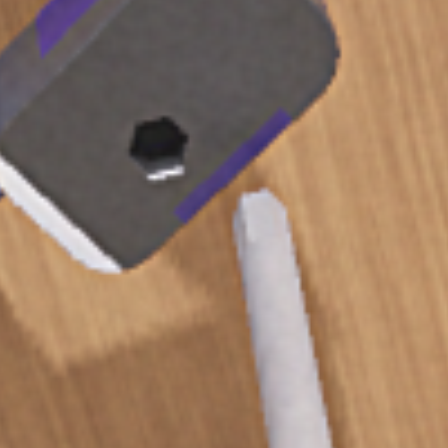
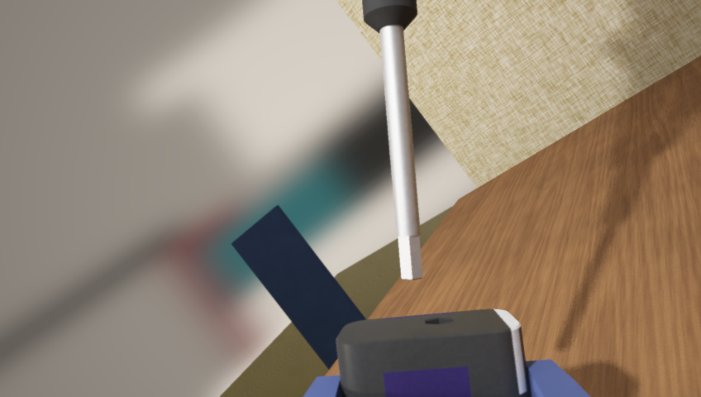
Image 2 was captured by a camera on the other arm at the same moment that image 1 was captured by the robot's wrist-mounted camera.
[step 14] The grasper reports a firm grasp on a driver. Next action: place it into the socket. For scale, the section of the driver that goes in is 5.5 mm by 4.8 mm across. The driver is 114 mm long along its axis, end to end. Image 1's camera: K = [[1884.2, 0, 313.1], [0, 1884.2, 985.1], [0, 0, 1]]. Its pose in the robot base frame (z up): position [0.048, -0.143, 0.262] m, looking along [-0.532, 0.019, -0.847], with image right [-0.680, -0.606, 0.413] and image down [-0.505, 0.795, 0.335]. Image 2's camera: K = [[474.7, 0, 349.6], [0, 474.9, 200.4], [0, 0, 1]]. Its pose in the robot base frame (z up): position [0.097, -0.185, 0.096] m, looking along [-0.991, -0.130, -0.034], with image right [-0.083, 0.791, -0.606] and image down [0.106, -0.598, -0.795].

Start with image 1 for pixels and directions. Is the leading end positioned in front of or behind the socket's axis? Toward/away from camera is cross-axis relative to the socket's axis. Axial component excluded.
Behind
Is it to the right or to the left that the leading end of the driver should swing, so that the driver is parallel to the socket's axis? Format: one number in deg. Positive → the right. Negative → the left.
-2
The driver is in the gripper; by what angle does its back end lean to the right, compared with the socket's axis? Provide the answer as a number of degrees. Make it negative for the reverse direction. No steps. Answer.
-2
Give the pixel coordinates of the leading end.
(258, 213)
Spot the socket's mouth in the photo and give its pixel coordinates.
(159, 148)
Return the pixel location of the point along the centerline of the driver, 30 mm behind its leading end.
(287, 375)
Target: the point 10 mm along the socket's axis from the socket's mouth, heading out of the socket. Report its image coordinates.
(168, 195)
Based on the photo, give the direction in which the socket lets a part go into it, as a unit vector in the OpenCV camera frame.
[-0.15, -0.75, 0.64]
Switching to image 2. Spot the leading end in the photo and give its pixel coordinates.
(412, 278)
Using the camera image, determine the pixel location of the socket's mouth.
(439, 320)
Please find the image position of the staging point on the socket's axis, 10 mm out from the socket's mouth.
(433, 273)
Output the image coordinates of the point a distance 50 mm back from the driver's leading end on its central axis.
(394, 63)
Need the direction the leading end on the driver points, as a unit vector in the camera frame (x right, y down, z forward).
[0.08, 1.00, -0.02]
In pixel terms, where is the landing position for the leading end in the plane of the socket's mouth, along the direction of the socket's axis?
(416, 314)
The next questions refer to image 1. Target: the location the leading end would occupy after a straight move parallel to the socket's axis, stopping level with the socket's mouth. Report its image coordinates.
(248, 174)
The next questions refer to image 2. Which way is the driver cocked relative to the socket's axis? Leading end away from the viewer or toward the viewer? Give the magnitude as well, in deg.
Away, 1°
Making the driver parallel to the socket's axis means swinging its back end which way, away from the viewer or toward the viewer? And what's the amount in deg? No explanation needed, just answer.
Away, 1°
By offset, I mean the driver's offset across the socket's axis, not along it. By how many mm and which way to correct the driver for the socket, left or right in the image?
4.8 mm right
